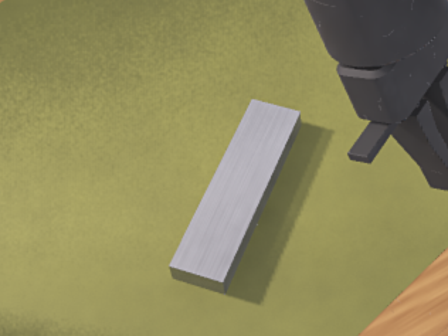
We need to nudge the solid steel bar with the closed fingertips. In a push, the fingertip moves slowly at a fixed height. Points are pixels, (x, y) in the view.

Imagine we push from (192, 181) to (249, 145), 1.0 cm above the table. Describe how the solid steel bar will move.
It slides, and turns clockwise by about 15° (seen from above).
